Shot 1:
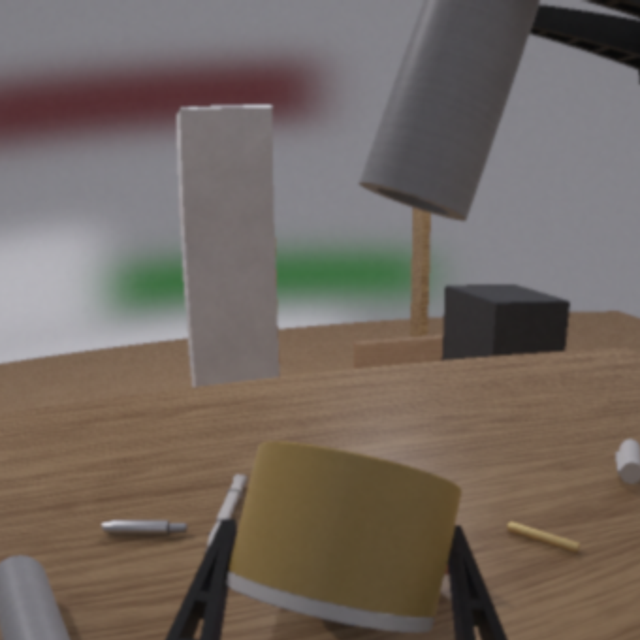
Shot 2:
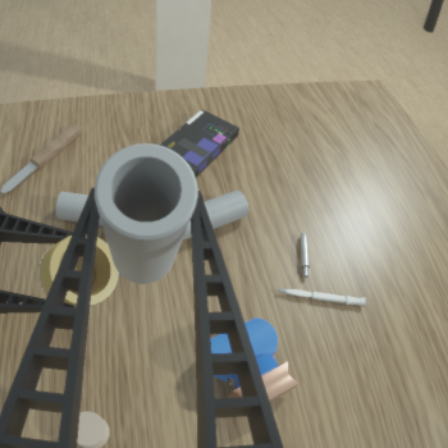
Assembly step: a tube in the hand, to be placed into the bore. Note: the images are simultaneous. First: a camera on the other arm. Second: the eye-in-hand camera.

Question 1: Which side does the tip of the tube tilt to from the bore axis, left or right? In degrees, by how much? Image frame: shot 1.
Left, 7°
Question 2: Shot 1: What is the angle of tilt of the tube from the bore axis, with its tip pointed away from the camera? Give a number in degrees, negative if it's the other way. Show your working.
Tip at (412, 201)
50 mm back along its center line: (470, 35)
If it were straight, that would be at (440, 70)
The difference has a component of 52.5 px toward the camera
At about 2.43 px/mm, that's 52.5 / 2.43 = 21.6 mm
Its tail end leans asin(21.6 / 50) = 26° that way, so its tip points away from the camera
Answer: 26
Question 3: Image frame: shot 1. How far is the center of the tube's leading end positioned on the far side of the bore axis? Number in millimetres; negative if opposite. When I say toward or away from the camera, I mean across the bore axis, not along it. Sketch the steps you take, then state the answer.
Shot 1: tip at (412, 201), bore at (360, 468)
Shot 2: tip at (143, 253), bore at (85, 269)
Let g be the gap along the axis, d the offset away from shot 1's camera, and s the offset to the right in shot 1
s ≈ -1.4 mm
In shot 1 it looks 69.9 mm out along the axis: 0.99 g - 0.12 d = 69.9
In shot 2 it looks 28.0 mm out along the axis: 0.35 g + 0.68 d - 0.64 s = 28.0
Solving: g = 71.0 mm, d = 3.3 mm
Answer: 3.3
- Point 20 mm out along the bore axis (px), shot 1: (379, 382)
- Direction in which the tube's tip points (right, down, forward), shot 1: [-0.31, 0.90, 0.30]
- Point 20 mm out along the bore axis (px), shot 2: (96, 265)
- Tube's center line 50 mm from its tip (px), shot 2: (144, 222)
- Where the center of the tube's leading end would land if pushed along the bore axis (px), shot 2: (91, 269)
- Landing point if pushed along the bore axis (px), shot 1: (353, 469)
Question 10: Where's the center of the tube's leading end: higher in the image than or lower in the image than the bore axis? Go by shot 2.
Lower
